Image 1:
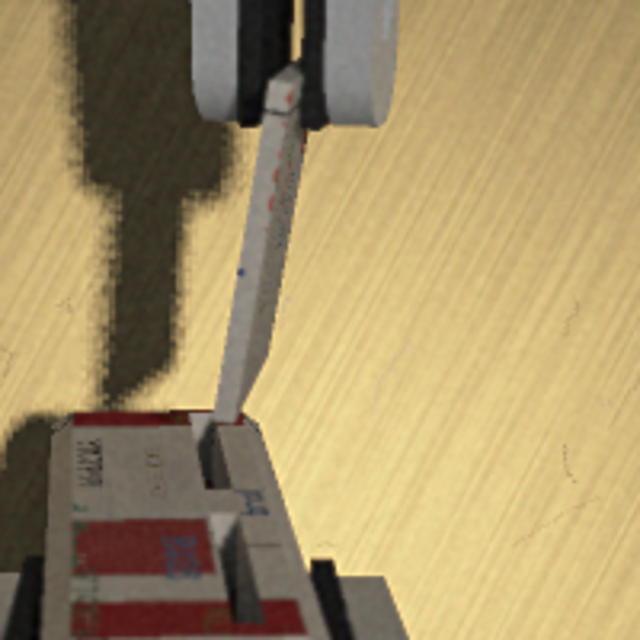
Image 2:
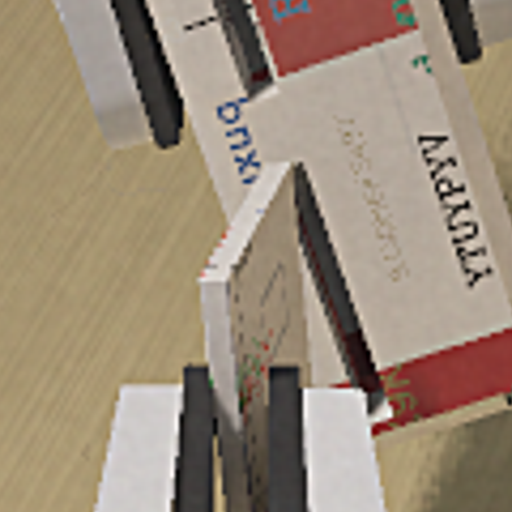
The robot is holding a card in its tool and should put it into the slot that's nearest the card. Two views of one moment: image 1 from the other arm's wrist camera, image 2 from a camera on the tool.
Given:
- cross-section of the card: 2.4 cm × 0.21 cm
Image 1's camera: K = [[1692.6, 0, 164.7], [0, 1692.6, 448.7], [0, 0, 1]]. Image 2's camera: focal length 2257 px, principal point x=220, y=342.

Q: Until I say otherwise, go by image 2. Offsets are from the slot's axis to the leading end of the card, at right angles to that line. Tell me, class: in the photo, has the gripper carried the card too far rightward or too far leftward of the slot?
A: It has carried it too far leftward.
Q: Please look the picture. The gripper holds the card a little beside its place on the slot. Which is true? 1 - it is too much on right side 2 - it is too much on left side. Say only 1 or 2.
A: 2
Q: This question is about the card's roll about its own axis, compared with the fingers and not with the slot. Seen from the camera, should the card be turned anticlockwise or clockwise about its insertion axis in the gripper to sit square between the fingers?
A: Clockwise
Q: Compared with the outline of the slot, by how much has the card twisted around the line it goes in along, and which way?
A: Clockwise, 14°.
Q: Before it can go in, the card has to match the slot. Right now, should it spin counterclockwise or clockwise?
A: counterclockwise
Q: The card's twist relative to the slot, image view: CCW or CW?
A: CW
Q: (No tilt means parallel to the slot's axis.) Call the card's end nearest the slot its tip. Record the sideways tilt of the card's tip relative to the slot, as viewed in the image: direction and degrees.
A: Right, 8°
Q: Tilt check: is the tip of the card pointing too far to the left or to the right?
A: right
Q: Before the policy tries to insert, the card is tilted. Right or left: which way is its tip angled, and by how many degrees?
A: Right, 8 degrees
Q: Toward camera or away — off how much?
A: 2 mm toward the camera.
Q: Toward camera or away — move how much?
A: 2 mm away from the camera.
